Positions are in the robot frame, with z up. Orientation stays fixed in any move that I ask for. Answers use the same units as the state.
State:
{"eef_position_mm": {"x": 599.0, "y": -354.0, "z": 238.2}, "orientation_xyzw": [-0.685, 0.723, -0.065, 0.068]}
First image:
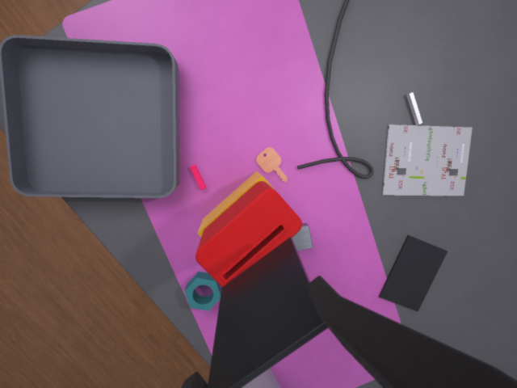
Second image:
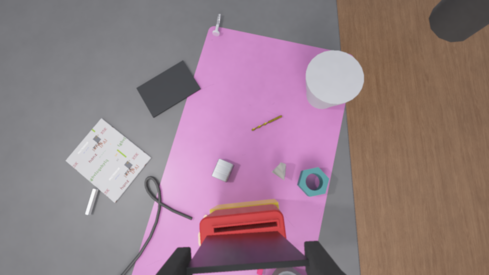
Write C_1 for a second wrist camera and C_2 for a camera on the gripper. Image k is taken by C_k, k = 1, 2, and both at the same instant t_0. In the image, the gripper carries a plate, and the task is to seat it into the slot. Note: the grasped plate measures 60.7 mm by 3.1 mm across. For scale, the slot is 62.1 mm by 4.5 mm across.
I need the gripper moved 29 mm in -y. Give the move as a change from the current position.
{"x": 0.0, "y": -29.0, "z": 0.0}
